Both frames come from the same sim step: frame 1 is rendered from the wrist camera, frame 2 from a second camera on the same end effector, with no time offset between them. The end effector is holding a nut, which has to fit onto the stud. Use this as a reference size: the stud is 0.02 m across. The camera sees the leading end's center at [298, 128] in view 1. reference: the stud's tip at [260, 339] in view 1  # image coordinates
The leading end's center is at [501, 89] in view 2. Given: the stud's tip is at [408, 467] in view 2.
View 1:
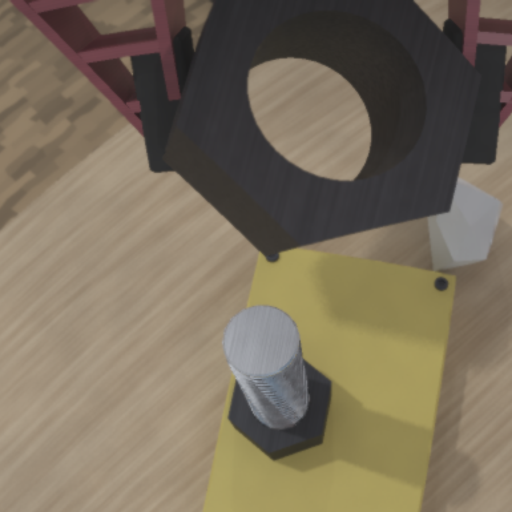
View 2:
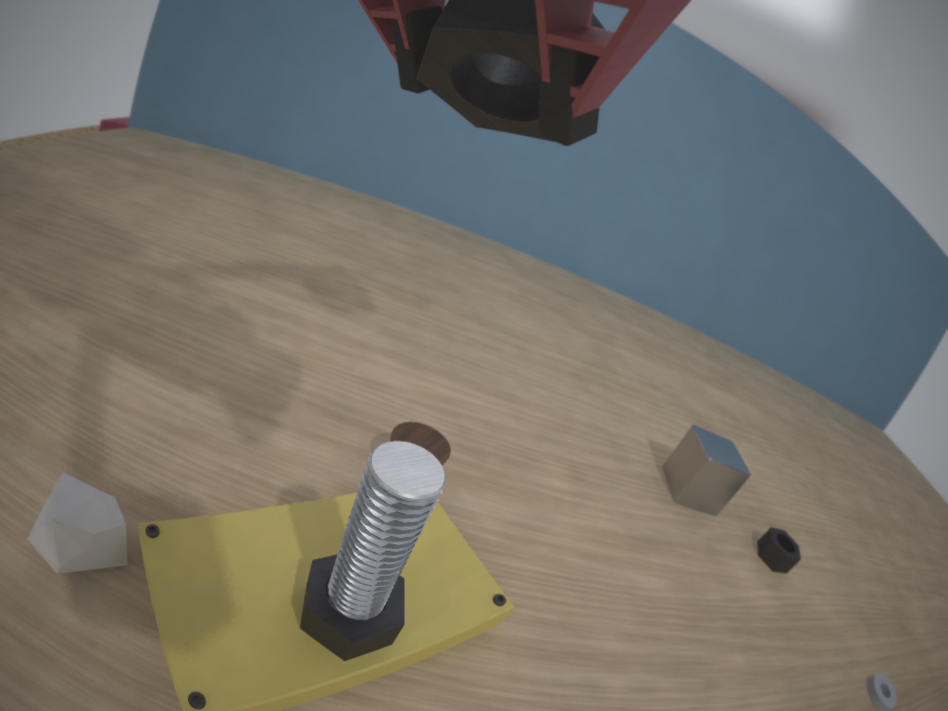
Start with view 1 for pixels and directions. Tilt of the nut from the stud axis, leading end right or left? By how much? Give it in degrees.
left, 14°
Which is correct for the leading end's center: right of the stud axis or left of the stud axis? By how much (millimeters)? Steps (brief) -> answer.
Leading end at [298, 128], stud at [260, 339]
Gap along the axis ≈ 83.9 mm
Pushed straight on, it lands at [315, 335]
Its miss has a component of 55.1 px right
Scale that way ≈ 4.06 px/mm
Offset = 55.1 / 4.06 = 13.6 mm
Final answer: right, 13.6 mm
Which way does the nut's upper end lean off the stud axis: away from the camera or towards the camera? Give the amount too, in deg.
towards, 26°
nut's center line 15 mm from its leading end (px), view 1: [335, 97]
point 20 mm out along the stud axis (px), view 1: [250, 309]
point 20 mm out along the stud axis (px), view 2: [435, 402]
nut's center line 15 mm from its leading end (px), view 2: [524, 37]
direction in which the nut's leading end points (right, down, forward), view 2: [-0.34, 0.94, -0.05]
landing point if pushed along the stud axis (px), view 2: [372, 431]
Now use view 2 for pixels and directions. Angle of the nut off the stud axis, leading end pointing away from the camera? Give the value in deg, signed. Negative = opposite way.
-29
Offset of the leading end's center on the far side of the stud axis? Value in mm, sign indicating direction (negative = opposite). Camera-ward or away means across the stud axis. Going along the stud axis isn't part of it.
+7.8
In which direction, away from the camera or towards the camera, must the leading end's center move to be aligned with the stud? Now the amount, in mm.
towards, 7.8 mm
